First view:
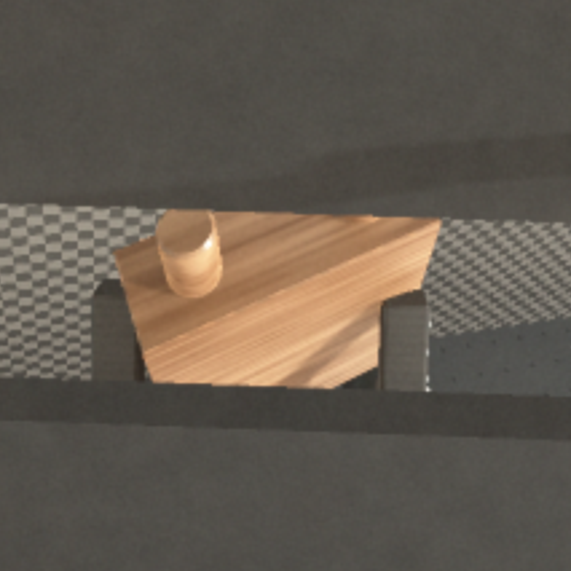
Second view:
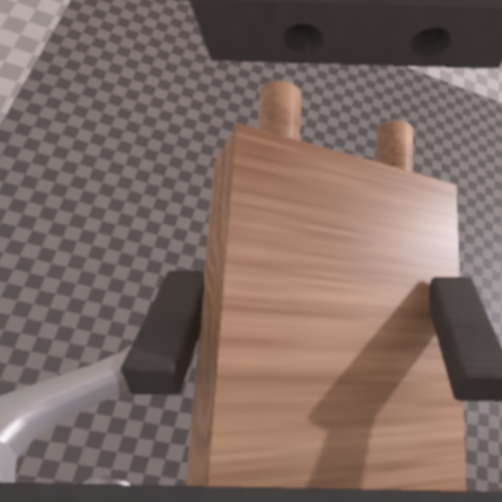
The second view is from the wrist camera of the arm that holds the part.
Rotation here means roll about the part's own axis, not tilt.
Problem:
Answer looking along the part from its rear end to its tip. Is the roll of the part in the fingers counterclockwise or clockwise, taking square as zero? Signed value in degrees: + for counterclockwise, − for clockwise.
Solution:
-26

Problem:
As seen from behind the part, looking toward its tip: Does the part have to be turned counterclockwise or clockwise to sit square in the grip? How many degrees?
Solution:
Counterclockwise, 26°

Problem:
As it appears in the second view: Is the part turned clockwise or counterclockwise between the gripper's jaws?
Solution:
Clockwise

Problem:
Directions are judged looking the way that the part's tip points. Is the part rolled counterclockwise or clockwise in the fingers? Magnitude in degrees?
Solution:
Clockwise, 26°
